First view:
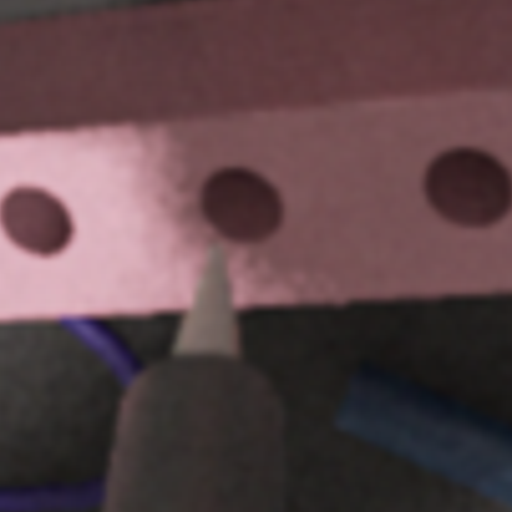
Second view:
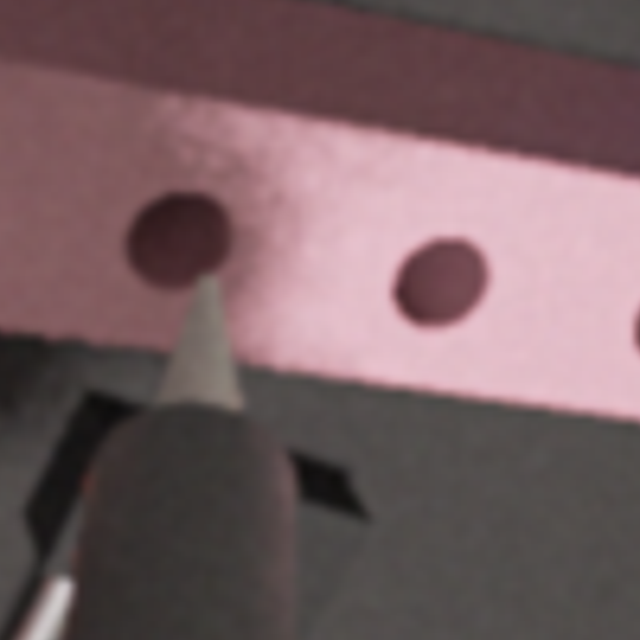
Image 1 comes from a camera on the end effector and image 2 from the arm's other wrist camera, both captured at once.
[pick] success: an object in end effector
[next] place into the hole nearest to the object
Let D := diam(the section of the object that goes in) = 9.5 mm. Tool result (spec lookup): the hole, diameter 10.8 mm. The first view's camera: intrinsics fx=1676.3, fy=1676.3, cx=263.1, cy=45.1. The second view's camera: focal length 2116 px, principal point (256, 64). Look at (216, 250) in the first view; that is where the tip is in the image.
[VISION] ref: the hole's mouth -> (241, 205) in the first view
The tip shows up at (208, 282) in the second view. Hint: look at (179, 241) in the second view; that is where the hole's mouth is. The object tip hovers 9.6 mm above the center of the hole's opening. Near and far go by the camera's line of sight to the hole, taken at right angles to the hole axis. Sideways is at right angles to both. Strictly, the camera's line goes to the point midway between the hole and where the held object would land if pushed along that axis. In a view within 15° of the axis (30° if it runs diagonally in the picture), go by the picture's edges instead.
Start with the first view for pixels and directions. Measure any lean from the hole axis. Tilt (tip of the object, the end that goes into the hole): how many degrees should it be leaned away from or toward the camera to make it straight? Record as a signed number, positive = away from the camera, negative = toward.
-13°

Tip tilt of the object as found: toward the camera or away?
As found, the tip is tilted 13° away from the camera.

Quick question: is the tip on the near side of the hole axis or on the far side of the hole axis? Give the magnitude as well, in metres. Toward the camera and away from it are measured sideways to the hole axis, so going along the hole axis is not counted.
Far side, 0.0005 m

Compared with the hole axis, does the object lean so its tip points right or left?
Left
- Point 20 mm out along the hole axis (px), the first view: (187, 295)
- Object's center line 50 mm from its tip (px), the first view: (195, 503)
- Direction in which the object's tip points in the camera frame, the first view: [0.01, -0.33, 0.94]
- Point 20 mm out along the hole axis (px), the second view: (235, 342)
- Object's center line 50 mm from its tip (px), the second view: (184, 591)
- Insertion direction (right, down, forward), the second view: [-0.28, -0.37, 0.89]
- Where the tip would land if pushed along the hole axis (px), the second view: (182, 236)
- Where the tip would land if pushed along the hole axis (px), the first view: (241, 209)

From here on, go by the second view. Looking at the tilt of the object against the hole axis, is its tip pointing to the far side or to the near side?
Far side

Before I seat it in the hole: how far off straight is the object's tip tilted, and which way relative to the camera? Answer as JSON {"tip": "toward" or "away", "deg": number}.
{"tip": "away", "deg": 10}

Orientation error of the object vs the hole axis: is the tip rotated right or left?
Right

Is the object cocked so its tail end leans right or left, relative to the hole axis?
Left
